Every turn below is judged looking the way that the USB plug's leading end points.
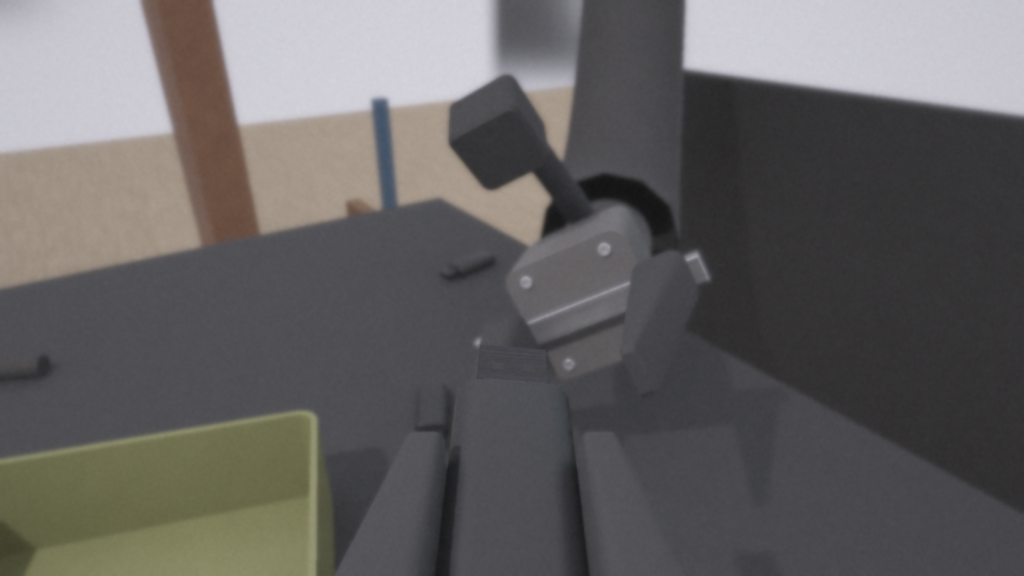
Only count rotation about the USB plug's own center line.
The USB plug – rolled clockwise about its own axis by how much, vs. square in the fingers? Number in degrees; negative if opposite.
6
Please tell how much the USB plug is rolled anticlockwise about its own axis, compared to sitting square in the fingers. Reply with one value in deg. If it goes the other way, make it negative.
-6
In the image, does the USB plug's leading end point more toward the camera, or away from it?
Away
